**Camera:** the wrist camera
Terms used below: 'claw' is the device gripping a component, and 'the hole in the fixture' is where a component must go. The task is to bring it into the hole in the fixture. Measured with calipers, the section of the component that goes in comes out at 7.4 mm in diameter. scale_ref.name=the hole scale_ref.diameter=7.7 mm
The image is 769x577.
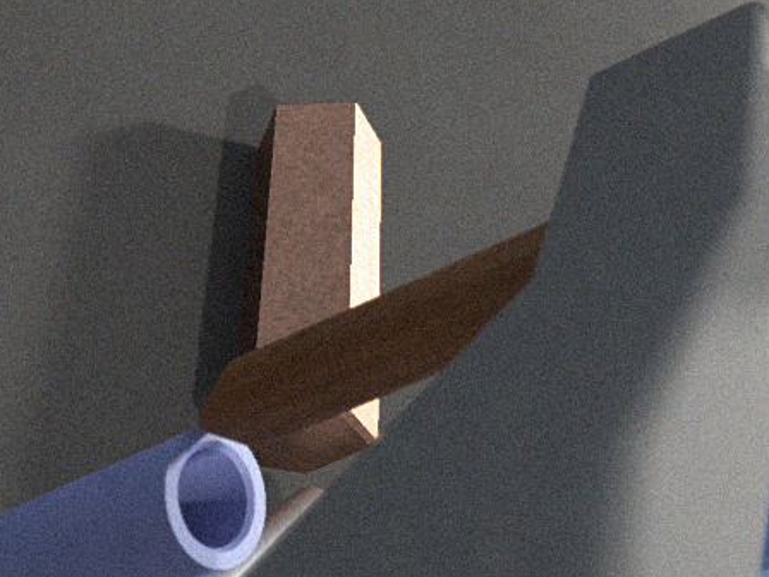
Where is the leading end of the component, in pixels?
[207, 420]
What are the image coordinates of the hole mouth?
[217, 495]
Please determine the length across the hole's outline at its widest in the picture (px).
101 px
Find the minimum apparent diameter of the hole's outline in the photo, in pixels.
68 px
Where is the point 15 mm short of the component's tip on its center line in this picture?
[360, 354]
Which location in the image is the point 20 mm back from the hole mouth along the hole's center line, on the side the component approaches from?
[429, 405]
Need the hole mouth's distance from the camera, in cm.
11.4 cm
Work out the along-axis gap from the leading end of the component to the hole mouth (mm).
0.2 mm
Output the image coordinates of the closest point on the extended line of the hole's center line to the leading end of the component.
[219, 494]
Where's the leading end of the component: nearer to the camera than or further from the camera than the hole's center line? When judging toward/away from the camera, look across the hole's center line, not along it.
Further
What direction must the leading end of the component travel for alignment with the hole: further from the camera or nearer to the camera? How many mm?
Nearer, 1.1 mm
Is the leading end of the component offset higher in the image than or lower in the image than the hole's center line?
Higher
